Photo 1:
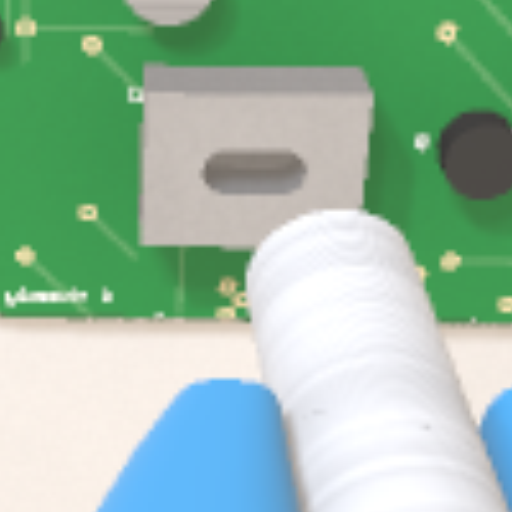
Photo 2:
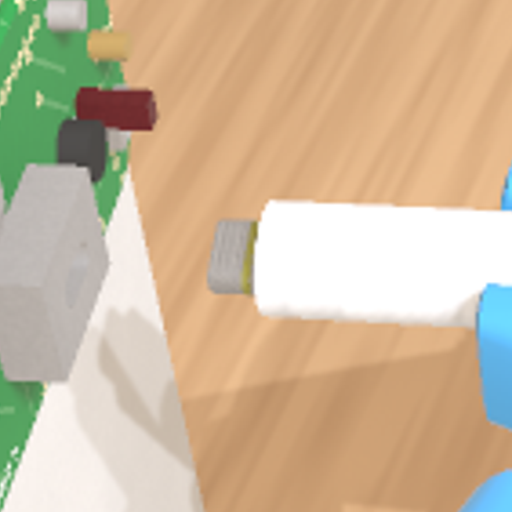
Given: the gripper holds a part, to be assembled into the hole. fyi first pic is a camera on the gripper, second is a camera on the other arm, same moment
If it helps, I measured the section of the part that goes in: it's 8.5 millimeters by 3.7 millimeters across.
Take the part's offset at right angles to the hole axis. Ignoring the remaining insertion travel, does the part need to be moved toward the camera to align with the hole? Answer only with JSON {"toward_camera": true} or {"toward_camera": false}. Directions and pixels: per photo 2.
{"toward_camera": true}
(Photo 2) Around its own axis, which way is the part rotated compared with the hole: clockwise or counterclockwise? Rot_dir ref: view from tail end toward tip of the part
Counterclockwise
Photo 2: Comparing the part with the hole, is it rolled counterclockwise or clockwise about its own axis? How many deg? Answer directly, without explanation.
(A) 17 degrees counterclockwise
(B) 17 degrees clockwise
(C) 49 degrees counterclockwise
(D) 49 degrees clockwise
A
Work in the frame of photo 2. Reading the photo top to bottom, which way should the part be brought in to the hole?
Toward the bottom
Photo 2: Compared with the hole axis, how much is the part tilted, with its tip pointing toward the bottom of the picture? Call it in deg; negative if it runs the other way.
0
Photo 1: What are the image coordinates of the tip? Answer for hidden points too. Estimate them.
[319, 244]
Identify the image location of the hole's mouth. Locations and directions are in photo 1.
[254, 172]
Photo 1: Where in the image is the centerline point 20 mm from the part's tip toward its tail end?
[355, 372]
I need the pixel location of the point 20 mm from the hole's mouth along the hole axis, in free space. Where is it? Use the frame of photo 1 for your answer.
[277, 278]
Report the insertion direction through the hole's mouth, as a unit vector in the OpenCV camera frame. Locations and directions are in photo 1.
[0.01, -0.49, 0.87]
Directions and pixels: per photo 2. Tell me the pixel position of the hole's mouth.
[77, 274]
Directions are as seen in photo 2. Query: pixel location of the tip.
[215, 255]
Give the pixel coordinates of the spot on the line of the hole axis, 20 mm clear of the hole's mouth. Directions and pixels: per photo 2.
[259, 284]
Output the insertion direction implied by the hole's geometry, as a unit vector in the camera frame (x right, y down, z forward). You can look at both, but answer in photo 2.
[-0.98, -0.06, 0.20]
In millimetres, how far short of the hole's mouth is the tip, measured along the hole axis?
14 mm
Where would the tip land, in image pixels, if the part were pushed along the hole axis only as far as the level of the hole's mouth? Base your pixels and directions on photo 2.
[85, 249]
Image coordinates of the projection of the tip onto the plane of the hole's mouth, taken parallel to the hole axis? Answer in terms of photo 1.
[299, 171]
